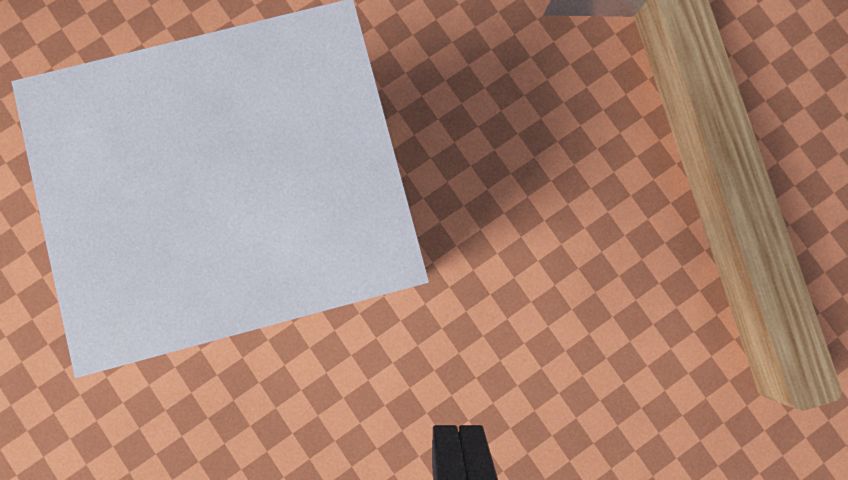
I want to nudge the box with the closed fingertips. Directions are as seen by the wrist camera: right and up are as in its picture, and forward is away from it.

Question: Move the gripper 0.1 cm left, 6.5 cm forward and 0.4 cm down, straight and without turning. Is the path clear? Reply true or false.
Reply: true

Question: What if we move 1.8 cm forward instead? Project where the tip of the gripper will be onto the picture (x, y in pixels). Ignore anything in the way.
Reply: (453, 420)

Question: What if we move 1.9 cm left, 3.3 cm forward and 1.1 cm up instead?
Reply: (400, 374)
